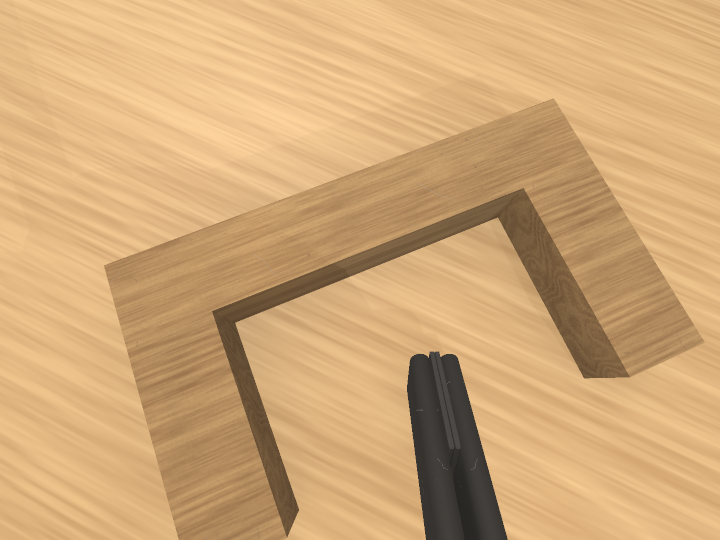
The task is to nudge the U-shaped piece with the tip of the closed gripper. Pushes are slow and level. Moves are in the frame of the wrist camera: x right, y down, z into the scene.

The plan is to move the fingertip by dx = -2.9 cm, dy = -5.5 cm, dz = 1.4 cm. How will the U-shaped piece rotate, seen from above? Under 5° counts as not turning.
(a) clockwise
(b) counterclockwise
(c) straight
c

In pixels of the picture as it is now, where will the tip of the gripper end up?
(340, 199)

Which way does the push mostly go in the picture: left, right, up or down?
up
